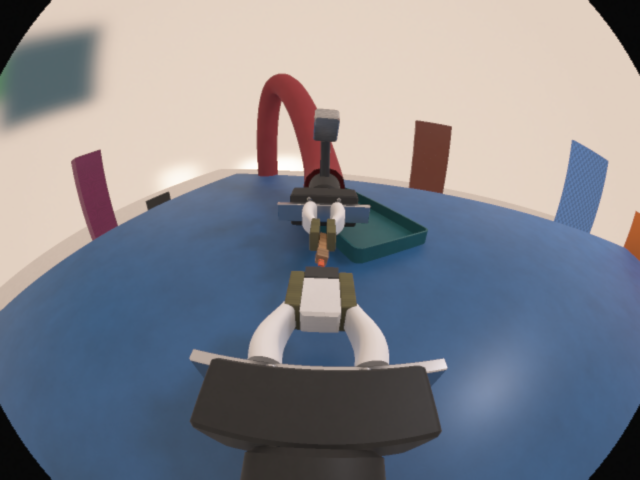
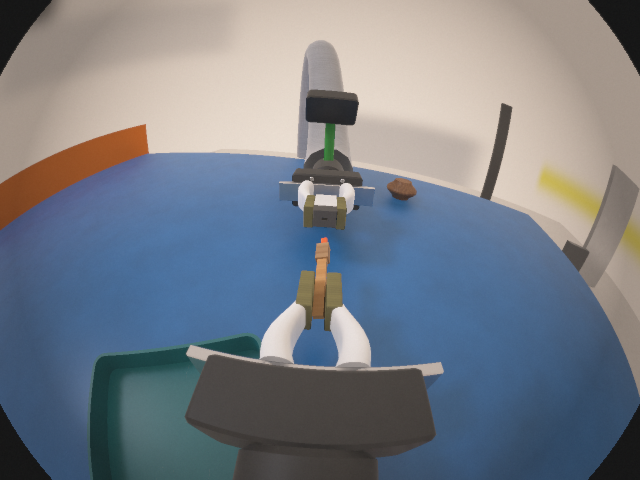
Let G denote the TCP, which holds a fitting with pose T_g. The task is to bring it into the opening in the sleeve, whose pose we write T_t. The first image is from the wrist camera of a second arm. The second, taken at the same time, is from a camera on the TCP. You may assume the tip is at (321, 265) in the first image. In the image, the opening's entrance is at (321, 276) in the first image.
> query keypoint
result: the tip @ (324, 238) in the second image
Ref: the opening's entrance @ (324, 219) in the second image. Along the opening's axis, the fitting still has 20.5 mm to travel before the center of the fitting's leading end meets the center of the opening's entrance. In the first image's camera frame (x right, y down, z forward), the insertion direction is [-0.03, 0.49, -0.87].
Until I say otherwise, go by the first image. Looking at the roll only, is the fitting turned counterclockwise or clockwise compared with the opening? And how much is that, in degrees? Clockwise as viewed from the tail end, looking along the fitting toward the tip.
Can't tell exactly from this view: probably between 2° counterclockwise and 40° counterclockwise. I'd look again from closer, or from another side.

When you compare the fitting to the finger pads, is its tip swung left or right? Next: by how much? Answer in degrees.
0°

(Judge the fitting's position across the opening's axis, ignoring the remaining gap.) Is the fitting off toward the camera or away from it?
away

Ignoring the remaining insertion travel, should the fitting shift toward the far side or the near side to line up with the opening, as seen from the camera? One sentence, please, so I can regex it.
It should shift toward the near side.

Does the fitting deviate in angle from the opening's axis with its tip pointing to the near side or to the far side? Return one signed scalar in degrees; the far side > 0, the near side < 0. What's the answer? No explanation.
-9

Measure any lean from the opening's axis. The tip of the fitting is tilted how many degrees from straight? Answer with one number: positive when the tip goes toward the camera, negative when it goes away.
+9°
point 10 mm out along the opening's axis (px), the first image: (322, 267)
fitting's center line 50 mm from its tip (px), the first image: (322, 241)
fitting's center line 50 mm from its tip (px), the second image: (320, 291)
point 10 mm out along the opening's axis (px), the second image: (324, 224)
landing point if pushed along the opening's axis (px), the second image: (324, 225)
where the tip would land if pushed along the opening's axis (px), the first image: (320, 284)

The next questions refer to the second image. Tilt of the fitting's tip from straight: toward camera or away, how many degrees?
Toward, 9°
